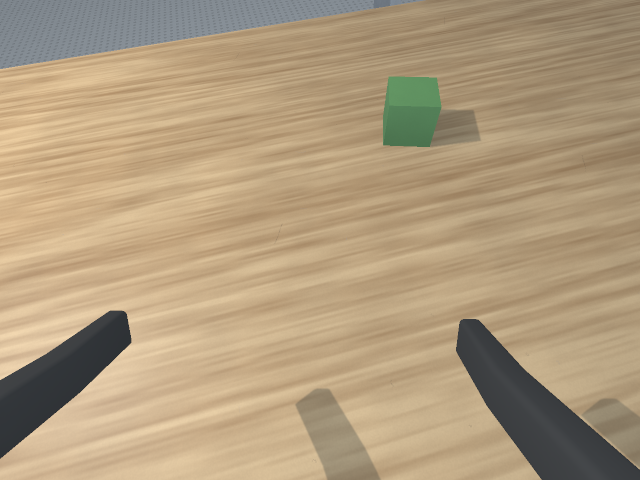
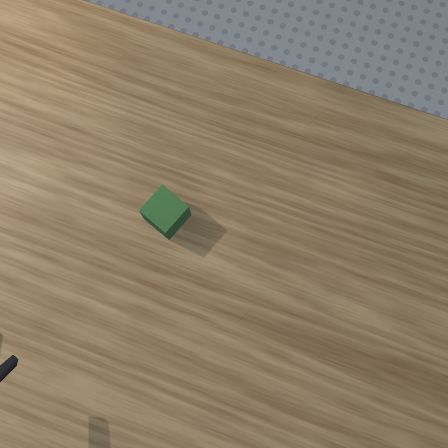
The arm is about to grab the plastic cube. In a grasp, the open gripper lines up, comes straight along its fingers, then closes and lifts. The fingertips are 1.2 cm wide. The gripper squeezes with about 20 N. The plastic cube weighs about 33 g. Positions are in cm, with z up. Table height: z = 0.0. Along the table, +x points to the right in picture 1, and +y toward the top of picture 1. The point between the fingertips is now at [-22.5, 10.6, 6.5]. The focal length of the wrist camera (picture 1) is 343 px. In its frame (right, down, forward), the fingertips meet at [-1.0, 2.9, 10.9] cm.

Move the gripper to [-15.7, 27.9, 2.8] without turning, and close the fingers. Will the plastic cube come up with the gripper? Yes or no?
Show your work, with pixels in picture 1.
Open fingertips: [329, 100] and [485, 99]
Their height above the table: 2.8 cm
Way in: clear.
The fingers overlap it by 1.5 cm from their tips.
Width at the pads: 3.3 cm
Once gripped, the pads press on it head-on.
Weight: about 33 g
Center of mass: [409, 112]
The pads can hold that.
Answer: Yes
